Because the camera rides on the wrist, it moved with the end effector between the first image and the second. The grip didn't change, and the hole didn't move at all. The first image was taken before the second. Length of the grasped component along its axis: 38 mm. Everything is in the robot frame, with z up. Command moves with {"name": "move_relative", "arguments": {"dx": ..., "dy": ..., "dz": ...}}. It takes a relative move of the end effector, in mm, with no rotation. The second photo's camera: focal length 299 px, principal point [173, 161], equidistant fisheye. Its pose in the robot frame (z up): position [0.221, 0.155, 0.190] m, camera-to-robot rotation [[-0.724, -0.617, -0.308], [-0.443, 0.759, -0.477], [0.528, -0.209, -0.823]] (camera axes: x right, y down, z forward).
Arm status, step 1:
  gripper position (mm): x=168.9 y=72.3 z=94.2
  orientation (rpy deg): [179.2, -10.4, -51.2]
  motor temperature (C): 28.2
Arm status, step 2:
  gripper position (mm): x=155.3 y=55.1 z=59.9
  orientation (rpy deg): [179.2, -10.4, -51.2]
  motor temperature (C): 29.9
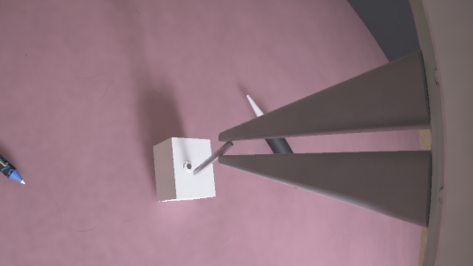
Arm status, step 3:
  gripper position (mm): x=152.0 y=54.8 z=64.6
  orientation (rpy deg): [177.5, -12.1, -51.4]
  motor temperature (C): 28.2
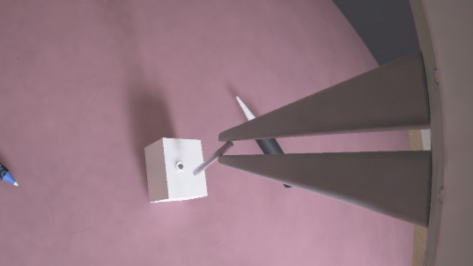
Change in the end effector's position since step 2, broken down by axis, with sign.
x=-3.3 y=-0.3 z=4.7
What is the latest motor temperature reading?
28.2 C
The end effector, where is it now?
x=152.0 y=54.8 z=64.6
